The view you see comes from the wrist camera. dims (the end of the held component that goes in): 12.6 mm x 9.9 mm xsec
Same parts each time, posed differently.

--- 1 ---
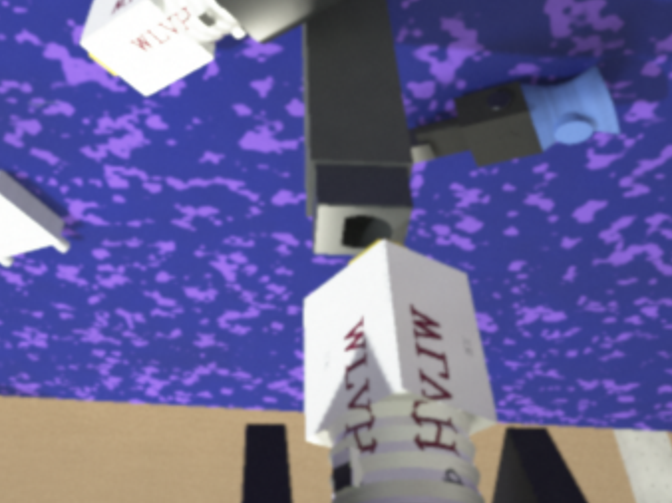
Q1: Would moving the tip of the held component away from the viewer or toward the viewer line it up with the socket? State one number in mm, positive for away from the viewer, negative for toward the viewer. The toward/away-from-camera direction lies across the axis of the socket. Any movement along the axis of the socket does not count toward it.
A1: 3.1

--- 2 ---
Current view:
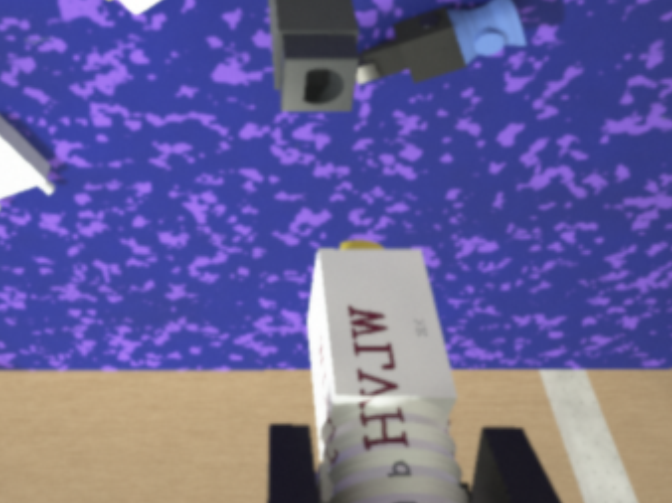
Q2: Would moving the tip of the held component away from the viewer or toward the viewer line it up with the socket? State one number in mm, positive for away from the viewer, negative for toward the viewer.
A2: 3.9

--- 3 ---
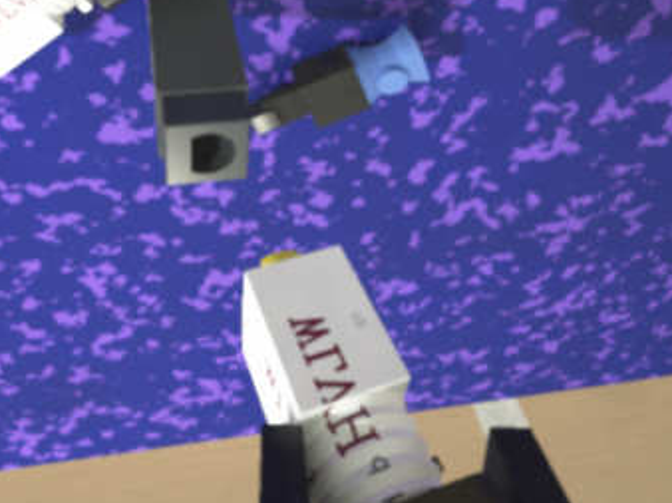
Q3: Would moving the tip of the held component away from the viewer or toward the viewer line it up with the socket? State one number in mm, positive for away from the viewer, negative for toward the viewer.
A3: -5.9

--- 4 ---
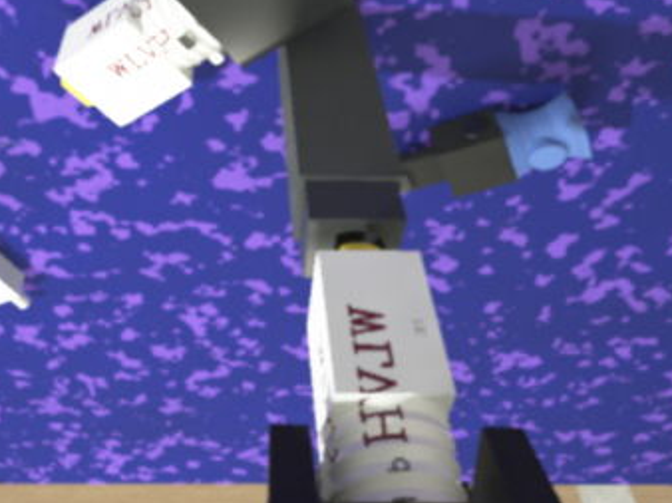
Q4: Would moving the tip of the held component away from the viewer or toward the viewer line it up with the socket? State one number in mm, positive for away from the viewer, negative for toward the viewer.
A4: 0.1

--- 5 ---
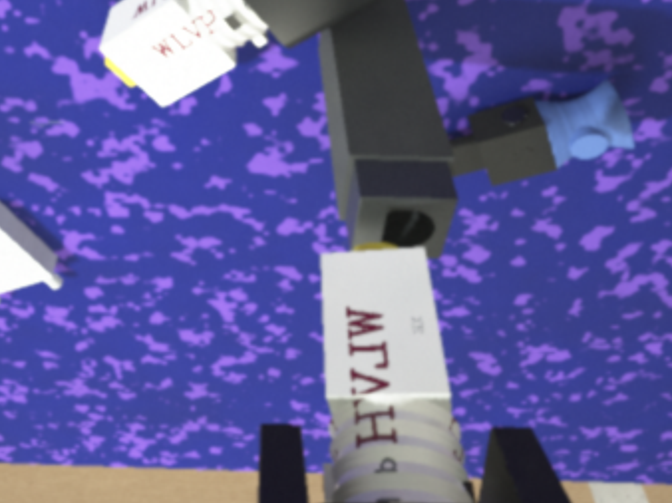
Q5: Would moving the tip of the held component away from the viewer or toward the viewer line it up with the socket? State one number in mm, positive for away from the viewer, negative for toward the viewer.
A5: -0.7

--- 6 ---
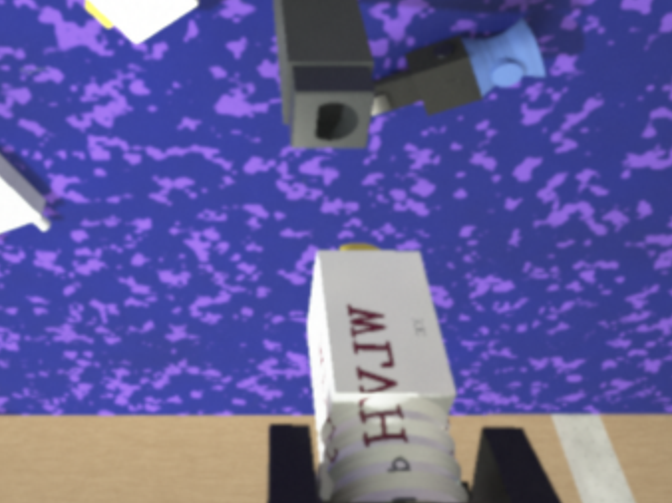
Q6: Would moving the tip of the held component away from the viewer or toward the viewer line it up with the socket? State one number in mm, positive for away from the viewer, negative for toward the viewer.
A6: 0.0

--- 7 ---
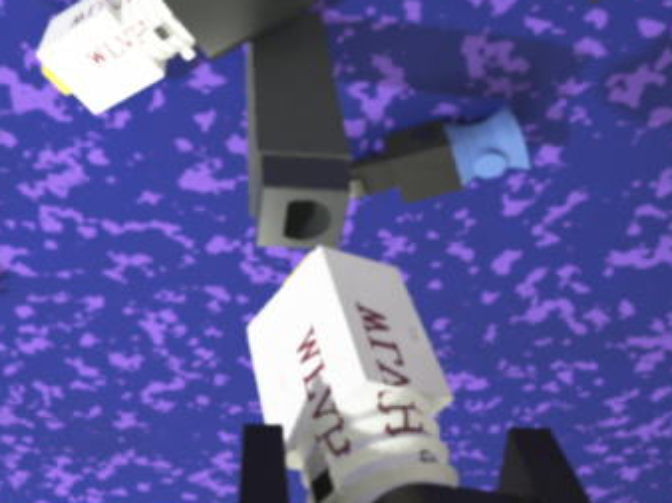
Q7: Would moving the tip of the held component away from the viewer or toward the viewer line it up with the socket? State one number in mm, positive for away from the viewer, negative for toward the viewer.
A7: 2.7

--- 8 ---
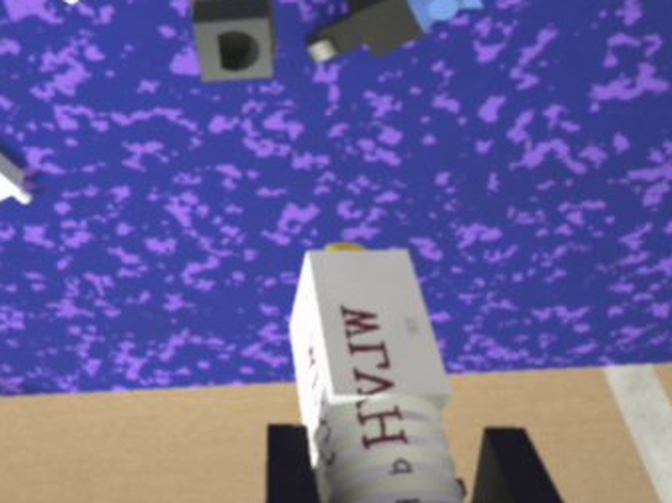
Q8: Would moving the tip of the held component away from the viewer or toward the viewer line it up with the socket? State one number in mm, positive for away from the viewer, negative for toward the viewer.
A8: -13.1
